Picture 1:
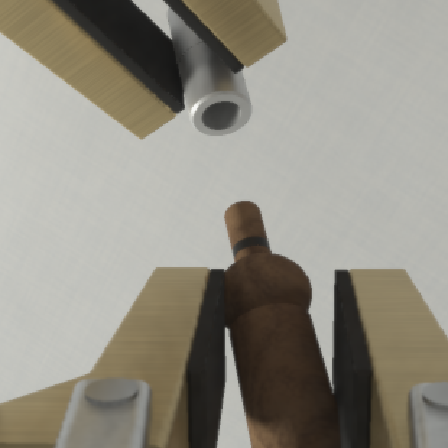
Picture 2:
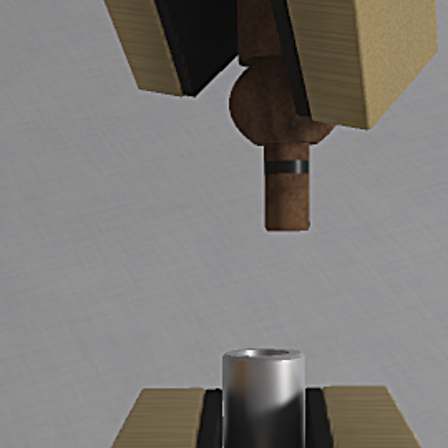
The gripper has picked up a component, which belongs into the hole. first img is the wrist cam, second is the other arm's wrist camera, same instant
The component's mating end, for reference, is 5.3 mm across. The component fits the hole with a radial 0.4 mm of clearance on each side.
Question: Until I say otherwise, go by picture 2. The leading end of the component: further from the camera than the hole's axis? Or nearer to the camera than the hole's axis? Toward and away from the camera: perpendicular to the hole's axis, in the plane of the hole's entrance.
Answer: further
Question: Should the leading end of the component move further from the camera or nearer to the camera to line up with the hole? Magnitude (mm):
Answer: nearer, 4.8 mm
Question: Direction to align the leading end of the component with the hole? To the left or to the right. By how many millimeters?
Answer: left, 3.1 mm
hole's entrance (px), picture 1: (221, 115)
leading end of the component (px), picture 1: (241, 211)
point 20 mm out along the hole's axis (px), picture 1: (248, 220)
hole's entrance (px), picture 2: (263, 352)
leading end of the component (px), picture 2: (287, 231)
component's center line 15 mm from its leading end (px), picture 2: (285, 103)
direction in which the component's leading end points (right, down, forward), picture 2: [0.02, 1.00, 0.10]
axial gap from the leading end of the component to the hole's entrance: 14.0 mm
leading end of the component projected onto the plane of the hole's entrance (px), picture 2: (288, 347)
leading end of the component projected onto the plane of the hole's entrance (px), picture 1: (224, 141)
